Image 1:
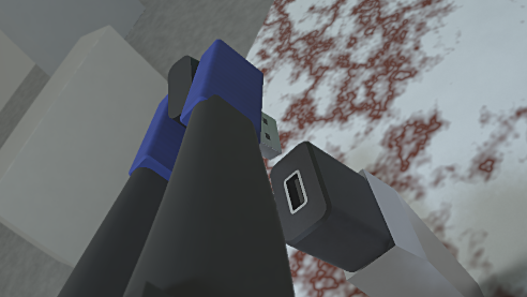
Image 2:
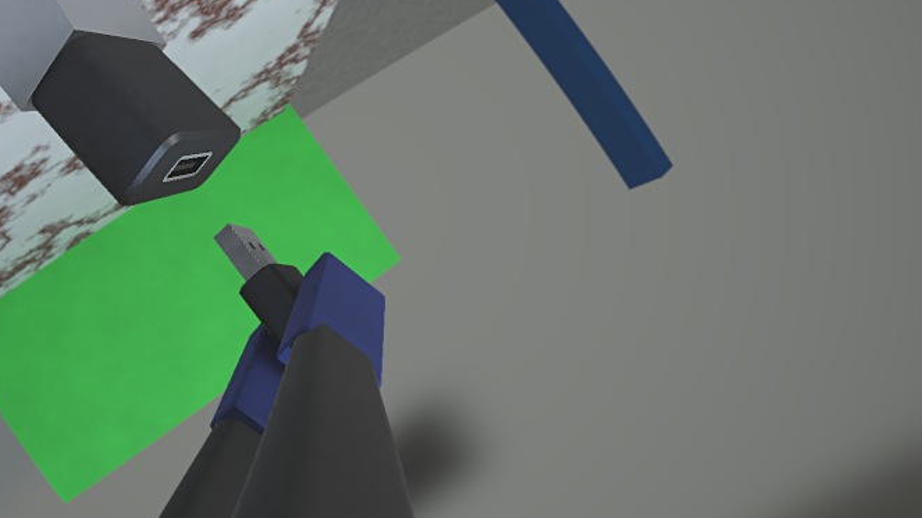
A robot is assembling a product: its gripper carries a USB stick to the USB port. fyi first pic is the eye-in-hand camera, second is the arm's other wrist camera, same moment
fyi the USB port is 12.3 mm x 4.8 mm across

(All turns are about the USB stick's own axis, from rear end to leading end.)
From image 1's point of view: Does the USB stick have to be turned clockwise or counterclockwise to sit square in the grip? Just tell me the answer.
counterclockwise
